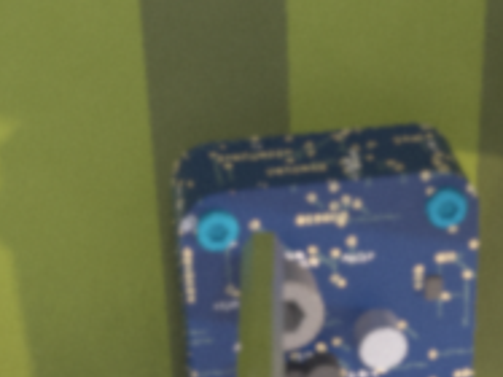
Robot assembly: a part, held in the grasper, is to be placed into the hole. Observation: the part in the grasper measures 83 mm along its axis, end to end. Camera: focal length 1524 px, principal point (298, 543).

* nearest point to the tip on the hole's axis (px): (295, 356)
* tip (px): (263, 246)
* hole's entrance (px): (284, 317)
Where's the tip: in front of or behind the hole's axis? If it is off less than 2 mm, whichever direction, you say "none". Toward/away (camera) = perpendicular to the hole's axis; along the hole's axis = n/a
in front
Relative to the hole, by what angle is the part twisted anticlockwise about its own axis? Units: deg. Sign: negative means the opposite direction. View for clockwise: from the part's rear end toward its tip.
-4
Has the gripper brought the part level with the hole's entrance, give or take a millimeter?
no
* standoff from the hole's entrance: 11.3 mm
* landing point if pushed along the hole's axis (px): (253, 210)
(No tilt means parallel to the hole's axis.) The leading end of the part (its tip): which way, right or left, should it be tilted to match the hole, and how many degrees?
Left, 8°
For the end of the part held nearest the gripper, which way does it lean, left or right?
left
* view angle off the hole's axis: 31 degrees
